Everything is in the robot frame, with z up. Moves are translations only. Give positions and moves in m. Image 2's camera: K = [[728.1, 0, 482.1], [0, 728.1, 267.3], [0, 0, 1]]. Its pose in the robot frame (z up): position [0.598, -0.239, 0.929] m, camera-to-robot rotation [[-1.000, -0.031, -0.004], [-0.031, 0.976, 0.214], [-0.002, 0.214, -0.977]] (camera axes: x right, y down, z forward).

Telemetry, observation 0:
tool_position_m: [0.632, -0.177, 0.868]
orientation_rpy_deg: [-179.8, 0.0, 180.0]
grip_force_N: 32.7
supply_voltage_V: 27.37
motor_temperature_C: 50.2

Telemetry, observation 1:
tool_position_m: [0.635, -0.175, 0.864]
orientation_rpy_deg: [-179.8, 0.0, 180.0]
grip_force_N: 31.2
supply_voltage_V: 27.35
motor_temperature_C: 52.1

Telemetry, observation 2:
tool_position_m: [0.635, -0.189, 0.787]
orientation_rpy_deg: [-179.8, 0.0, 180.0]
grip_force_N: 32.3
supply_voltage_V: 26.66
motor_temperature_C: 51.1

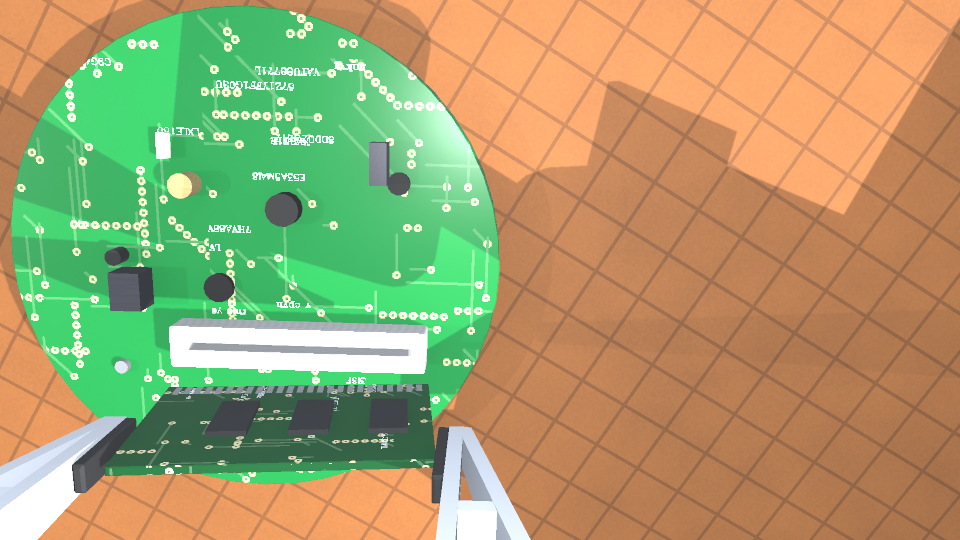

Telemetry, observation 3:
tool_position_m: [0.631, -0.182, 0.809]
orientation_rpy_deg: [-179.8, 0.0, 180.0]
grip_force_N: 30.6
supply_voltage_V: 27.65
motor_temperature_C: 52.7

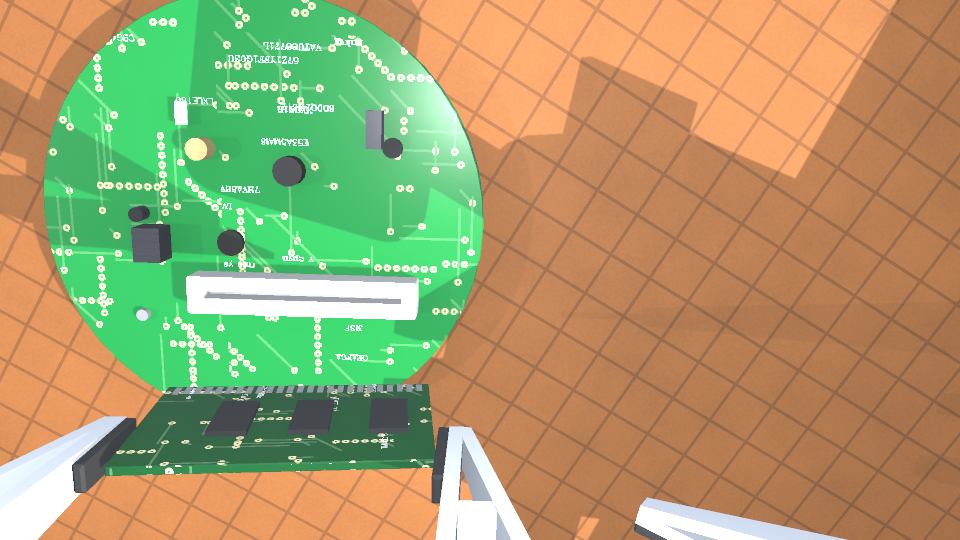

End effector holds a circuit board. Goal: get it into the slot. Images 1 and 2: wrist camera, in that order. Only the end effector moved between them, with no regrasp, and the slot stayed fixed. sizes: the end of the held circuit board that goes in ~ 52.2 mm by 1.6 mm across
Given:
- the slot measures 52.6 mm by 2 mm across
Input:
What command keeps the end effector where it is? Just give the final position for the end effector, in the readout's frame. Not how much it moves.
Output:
[0.631, -0.182, 0.809]
